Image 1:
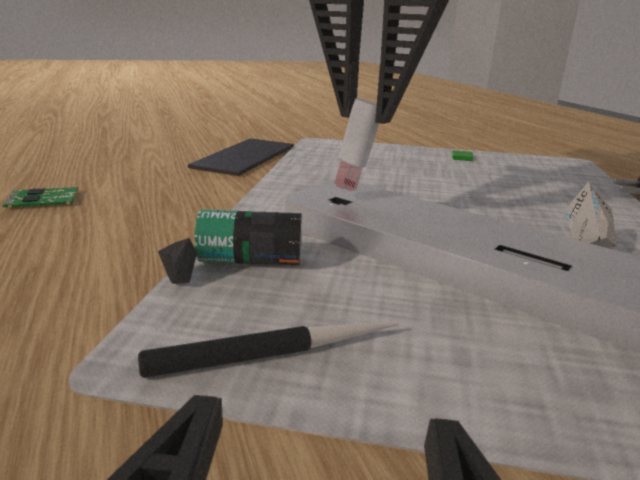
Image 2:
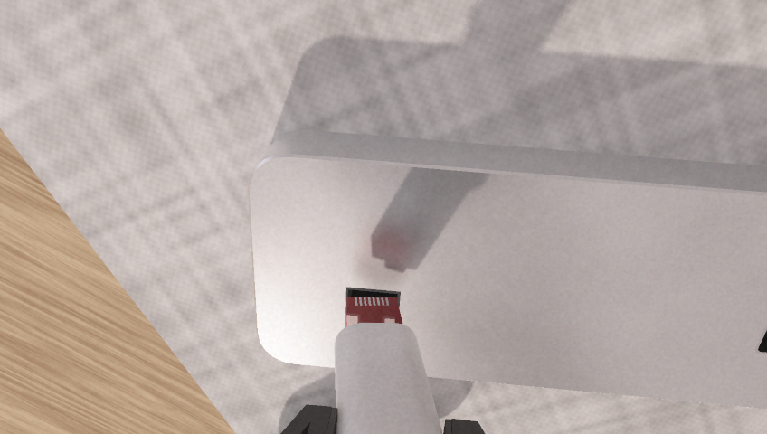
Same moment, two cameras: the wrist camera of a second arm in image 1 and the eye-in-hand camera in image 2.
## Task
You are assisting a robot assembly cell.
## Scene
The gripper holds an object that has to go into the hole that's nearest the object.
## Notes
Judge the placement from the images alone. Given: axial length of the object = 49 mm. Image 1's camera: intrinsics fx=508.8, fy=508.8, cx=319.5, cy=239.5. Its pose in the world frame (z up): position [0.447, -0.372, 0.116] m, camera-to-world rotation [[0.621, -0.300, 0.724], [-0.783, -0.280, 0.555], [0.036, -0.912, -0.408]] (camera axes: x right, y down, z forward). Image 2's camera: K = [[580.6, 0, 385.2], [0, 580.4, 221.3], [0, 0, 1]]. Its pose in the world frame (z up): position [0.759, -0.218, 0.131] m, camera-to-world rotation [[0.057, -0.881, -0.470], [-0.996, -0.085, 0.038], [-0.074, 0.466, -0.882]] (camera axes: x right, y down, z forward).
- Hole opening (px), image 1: (340, 201)
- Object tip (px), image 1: (345, 187)
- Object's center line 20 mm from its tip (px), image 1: (354, 154)
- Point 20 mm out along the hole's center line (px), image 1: (342, 167)
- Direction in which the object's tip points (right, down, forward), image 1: [-0.25, 0.89, 0.39]
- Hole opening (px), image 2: (372, 303)
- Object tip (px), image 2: (370, 309)
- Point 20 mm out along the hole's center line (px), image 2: (363, 358)
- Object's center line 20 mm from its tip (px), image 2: (377, 359)
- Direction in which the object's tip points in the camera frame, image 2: [-0.10, -0.35, 0.93]
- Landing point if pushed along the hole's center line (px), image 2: (373, 290)
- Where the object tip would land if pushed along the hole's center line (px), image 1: (344, 199)
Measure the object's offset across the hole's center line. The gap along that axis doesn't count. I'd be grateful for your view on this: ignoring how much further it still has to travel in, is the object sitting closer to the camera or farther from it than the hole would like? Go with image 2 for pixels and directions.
closer
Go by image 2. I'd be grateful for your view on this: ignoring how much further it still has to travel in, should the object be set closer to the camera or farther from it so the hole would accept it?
farther
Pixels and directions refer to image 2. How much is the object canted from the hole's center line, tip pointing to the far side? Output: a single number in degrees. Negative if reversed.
9
